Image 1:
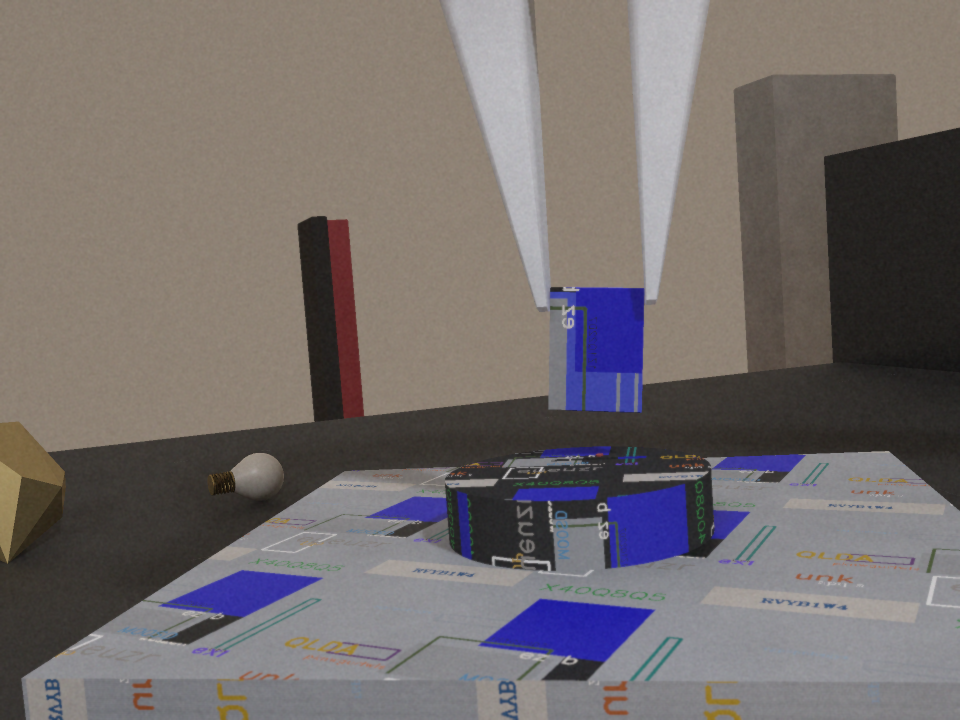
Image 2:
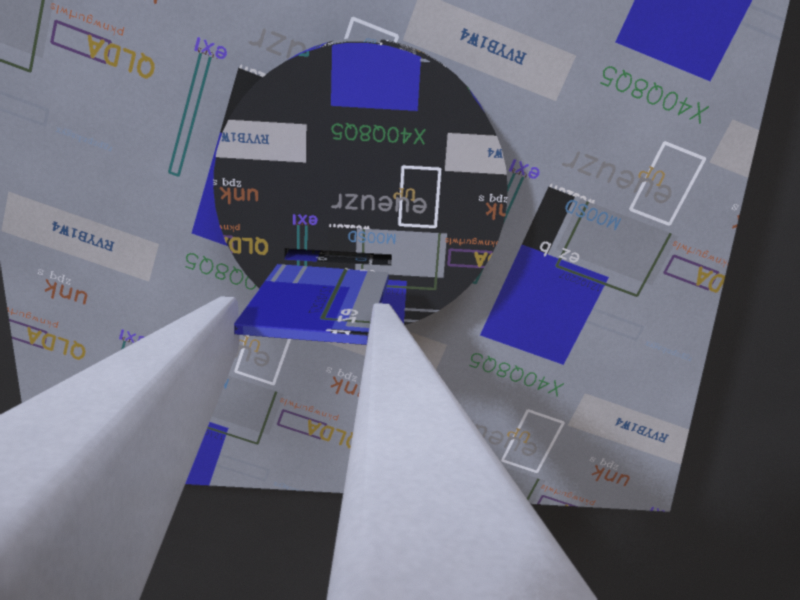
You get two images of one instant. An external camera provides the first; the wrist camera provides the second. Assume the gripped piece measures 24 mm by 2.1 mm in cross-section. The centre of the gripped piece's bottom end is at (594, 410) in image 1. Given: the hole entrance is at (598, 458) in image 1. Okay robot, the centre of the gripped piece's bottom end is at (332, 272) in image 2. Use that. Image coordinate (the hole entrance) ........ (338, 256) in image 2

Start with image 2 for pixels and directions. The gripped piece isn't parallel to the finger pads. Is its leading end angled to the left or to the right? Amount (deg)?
Right, 5°
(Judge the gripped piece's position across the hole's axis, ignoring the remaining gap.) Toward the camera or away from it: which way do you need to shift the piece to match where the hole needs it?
Away
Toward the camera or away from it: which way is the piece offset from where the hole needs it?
Toward
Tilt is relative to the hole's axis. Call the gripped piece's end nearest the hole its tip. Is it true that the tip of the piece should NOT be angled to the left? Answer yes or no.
no
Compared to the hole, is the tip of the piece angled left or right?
Right.
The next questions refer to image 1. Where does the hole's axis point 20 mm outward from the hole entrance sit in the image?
(593, 382)
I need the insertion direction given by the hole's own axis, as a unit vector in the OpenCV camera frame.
[0.07, 0.99, 0.08]
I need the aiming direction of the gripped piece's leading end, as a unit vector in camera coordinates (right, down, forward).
[-0.01, 1.00, 0.10]
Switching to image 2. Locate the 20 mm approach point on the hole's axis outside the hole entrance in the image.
(329, 289)
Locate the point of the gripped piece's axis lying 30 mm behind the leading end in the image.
(302, 330)
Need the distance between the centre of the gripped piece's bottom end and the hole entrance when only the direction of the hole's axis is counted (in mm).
12.8 mm
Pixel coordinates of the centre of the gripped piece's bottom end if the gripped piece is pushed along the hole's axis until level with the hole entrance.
(338, 253)
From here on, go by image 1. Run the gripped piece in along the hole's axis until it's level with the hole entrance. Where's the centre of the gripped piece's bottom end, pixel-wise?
(598, 459)
